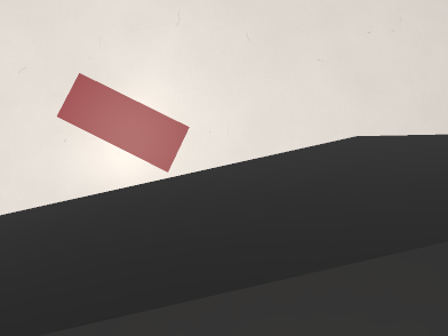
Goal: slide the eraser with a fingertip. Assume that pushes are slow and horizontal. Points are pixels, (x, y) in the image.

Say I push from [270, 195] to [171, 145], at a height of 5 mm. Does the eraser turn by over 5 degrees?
No
